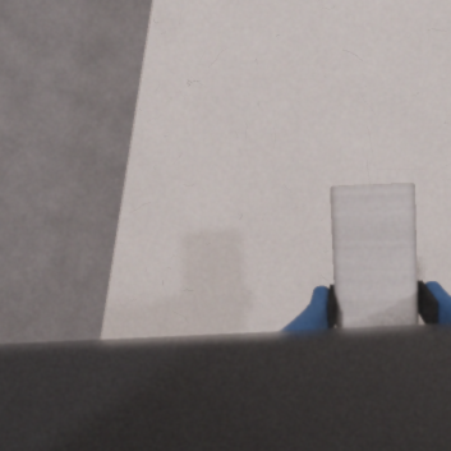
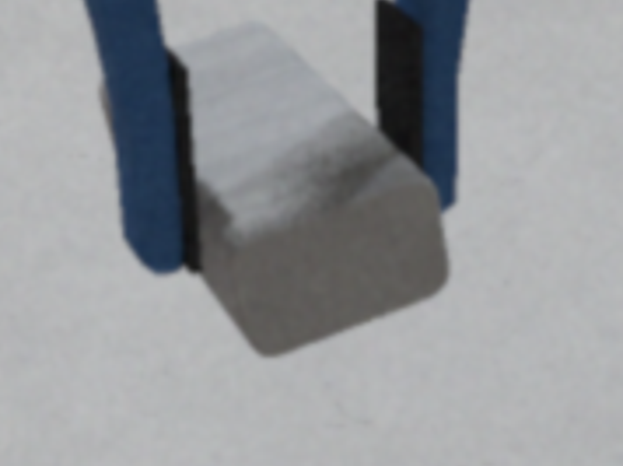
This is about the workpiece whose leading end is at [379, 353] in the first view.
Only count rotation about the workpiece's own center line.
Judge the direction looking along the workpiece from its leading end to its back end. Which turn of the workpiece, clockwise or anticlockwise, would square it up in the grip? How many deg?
Clockwise, 10 degrees
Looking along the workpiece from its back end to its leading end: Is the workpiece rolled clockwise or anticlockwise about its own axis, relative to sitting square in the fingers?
Clockwise
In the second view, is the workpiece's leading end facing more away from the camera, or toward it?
Toward
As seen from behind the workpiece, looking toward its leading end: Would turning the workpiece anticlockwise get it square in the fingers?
Yes
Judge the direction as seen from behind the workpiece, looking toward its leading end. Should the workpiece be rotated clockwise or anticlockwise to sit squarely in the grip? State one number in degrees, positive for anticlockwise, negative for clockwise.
10
